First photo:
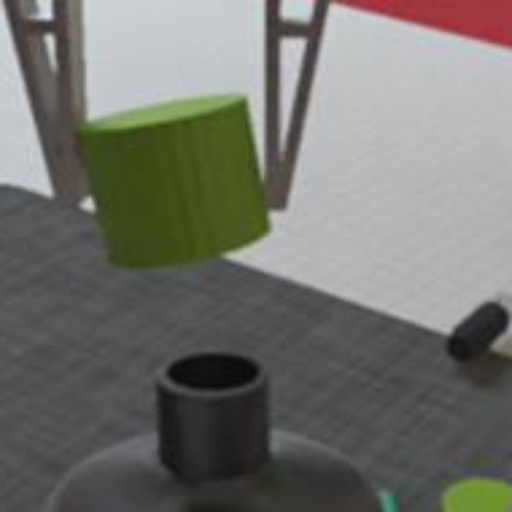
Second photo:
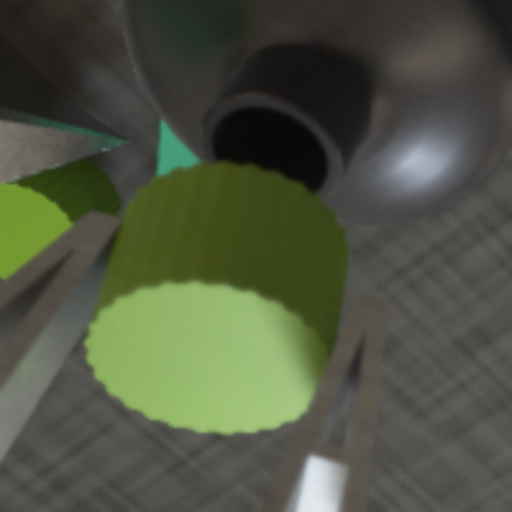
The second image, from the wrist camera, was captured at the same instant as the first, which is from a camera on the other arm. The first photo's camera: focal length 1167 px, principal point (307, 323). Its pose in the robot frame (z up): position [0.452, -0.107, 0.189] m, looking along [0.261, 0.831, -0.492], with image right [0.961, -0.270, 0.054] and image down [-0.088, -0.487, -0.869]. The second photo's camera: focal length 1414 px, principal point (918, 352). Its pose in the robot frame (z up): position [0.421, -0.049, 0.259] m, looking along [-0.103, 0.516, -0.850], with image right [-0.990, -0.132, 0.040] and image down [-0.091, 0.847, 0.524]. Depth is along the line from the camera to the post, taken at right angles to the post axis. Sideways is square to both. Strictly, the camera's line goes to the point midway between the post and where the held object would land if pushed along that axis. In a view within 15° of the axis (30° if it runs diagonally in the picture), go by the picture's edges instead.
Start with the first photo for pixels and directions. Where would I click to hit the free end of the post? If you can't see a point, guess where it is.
(213, 371)
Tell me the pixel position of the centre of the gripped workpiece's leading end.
(189, 243)
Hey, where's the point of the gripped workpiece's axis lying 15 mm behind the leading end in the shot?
(165, 129)
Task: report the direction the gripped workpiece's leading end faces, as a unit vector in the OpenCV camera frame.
[0.17, 0.94, 0.30]
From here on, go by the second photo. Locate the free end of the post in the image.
(270, 155)
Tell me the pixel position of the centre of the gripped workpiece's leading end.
(239, 242)
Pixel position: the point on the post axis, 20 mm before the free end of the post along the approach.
(207, 255)
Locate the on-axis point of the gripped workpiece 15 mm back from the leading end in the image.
(215, 345)
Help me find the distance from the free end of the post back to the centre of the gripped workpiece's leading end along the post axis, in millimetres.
19.2 mm
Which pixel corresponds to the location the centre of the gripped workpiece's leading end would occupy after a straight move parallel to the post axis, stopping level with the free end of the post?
(297, 147)
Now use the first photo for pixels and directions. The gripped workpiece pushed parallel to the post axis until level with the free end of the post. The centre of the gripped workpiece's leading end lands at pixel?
(192, 378)
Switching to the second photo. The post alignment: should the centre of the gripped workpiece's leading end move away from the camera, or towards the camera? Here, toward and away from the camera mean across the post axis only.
away
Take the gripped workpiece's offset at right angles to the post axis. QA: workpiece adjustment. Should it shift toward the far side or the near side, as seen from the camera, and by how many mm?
Far side, 3.0 mm
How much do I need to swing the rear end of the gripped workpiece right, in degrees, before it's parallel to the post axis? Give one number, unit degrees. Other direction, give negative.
-12
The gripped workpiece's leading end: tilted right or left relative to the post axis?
left
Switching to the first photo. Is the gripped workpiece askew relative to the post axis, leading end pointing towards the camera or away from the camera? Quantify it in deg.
towards, 5 degrees
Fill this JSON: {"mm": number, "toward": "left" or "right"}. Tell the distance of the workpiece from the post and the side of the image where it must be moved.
{"mm": 2.9, "toward": "right"}
